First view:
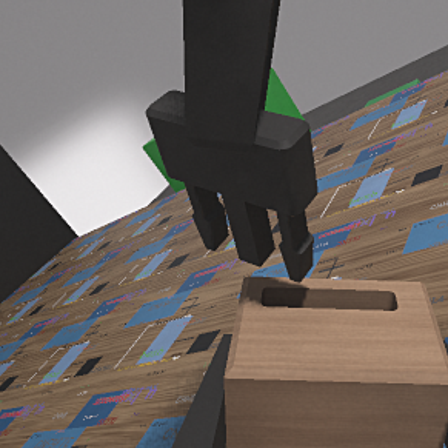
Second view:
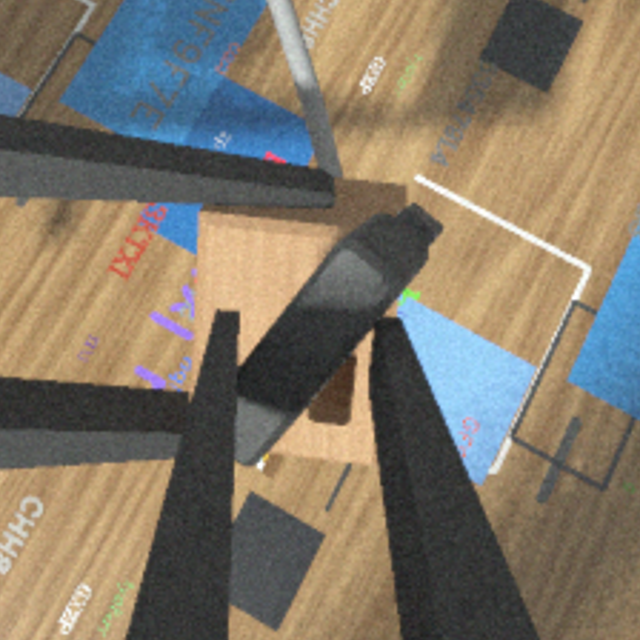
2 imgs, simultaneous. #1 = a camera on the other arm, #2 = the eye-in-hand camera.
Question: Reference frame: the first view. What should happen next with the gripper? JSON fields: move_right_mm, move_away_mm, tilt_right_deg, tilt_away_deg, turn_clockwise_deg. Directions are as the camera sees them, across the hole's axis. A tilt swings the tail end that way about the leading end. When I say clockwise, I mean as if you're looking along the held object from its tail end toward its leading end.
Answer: {"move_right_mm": 16.0, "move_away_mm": -5.9, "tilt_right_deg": 9, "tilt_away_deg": 15, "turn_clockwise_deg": -30}
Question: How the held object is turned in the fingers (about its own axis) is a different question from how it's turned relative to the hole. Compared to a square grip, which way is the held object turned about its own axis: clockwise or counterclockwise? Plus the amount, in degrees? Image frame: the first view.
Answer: 33° clockwise
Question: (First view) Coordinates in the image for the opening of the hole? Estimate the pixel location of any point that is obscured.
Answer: (329, 298)
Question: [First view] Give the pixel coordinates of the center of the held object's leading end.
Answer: (257, 255)
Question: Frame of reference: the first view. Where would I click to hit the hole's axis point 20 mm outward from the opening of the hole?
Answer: (334, 217)
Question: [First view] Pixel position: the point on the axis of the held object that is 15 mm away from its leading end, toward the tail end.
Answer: (245, 204)
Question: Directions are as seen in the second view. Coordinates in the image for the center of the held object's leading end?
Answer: (379, 276)
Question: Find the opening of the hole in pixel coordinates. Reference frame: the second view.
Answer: (335, 344)
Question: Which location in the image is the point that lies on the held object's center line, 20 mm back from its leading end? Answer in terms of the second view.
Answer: (337, 316)
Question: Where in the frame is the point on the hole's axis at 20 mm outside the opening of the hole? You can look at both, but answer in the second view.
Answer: (325, 415)
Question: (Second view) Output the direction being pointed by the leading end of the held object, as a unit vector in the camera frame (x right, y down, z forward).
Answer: [0.35, -0.10, 0.93]
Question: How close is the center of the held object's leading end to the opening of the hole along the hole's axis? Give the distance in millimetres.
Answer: 6.8 mm
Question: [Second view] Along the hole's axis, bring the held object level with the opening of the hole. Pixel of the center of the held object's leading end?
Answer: (380, 257)
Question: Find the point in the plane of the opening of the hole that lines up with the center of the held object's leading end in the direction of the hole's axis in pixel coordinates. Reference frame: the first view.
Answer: (258, 281)
